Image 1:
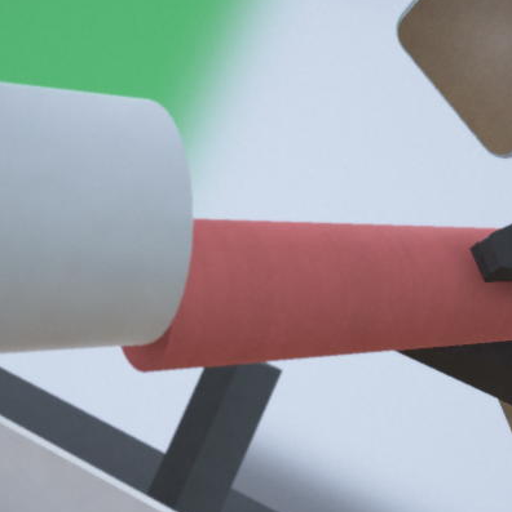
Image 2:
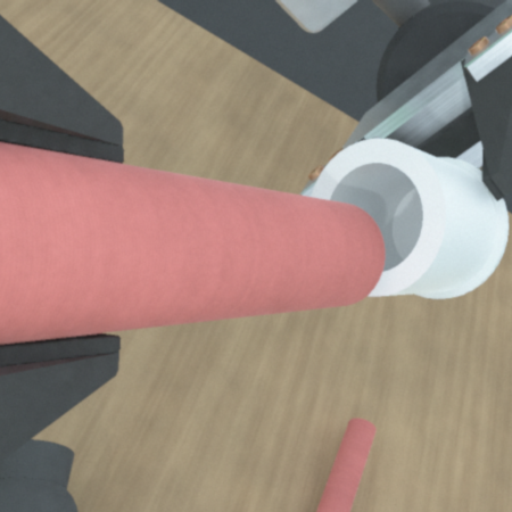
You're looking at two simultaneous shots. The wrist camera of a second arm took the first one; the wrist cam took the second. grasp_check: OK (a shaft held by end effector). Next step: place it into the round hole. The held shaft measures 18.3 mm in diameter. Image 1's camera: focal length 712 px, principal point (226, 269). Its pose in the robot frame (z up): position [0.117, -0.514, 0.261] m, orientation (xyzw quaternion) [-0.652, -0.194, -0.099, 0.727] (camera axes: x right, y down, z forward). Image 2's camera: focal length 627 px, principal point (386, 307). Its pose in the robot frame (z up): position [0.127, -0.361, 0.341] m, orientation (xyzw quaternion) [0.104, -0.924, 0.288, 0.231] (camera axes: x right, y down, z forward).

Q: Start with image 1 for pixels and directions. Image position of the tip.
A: (139, 294)

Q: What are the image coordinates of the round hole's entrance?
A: (138, 223)

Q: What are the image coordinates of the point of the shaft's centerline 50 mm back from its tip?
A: (442, 286)

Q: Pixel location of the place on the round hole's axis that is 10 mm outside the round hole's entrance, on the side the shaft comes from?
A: (215, 225)

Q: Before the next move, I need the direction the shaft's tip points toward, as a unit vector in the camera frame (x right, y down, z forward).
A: [-0.86, 0.01, -0.50]

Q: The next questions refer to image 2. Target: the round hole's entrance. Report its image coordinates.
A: (373, 218)

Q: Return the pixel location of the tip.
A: (339, 254)

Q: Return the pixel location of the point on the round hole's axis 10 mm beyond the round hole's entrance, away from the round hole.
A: (343, 213)

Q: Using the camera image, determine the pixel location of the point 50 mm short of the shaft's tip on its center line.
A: (95, 247)

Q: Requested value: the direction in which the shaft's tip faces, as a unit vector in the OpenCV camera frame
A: [0.45, -0.06, 0.89]

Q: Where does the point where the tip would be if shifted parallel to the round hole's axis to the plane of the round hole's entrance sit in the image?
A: (343, 255)

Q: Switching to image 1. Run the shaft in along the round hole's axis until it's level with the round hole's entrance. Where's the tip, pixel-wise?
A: (128, 294)

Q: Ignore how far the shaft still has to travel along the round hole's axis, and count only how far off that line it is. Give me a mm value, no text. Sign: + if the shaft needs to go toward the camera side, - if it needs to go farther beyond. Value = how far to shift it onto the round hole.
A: 2.9

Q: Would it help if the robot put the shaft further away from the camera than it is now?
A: No

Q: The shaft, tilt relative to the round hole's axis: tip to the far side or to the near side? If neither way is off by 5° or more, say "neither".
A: neither
